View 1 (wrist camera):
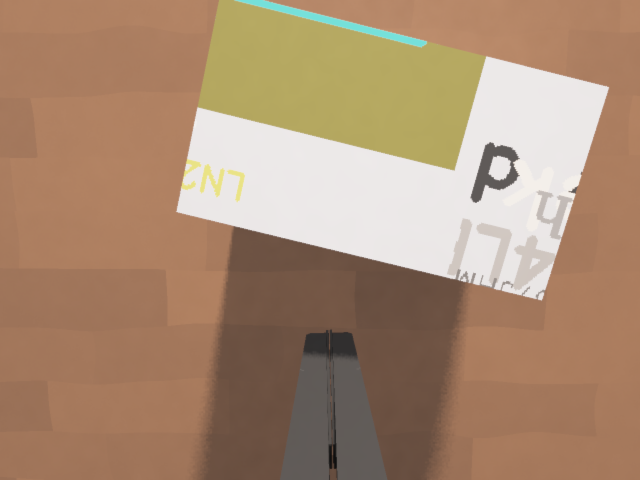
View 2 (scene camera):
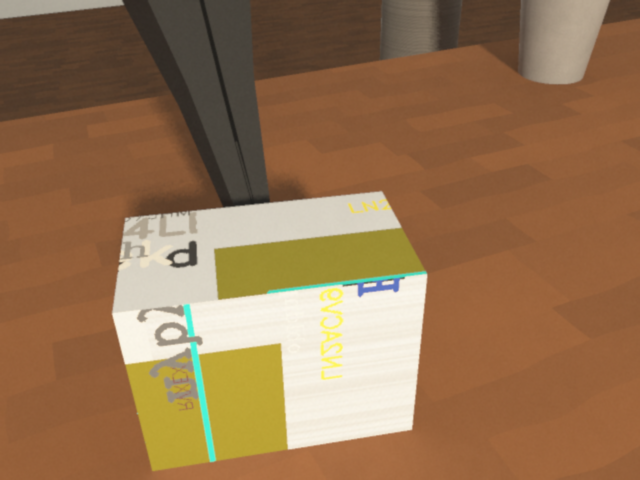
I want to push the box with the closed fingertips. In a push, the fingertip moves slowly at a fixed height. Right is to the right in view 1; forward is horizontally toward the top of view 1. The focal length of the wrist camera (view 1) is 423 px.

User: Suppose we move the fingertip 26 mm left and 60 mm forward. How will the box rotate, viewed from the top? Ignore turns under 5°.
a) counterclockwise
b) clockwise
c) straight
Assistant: b
